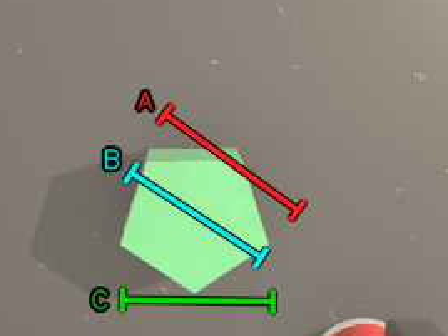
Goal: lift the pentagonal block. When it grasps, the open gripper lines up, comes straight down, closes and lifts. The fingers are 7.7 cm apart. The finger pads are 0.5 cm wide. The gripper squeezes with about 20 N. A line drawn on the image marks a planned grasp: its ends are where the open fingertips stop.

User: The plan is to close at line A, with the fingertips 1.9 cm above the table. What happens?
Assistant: It slips out as the fingers close.
